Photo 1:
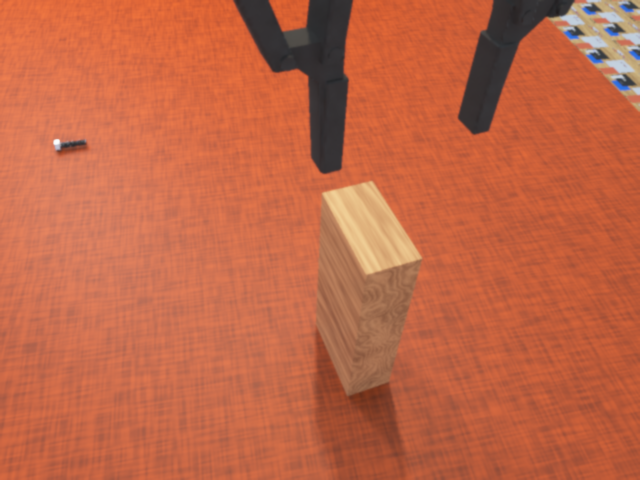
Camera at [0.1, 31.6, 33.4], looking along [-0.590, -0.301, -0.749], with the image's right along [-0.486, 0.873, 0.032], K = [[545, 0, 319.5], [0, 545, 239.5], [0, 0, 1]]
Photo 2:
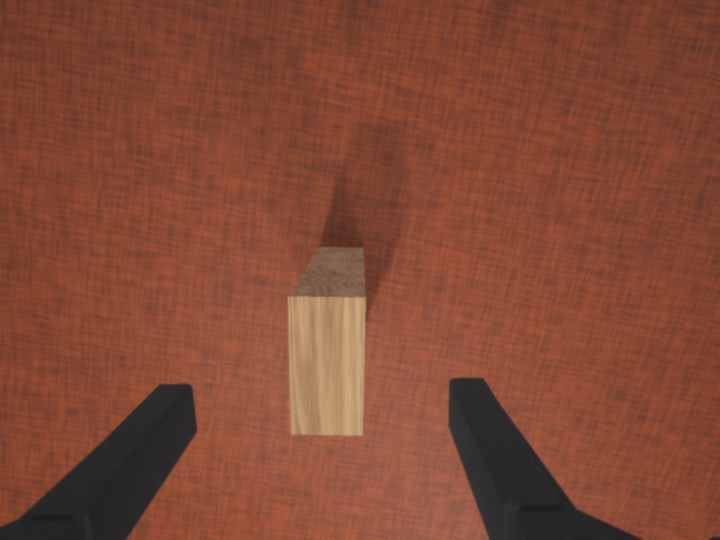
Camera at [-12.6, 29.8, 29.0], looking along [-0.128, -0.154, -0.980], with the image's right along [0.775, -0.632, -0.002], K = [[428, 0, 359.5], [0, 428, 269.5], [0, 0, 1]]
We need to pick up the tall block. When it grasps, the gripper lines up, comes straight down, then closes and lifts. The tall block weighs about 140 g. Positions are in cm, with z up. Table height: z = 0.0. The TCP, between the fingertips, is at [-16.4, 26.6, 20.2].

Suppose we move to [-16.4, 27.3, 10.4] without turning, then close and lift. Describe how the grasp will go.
It's held firmly, and lifts cleanly.
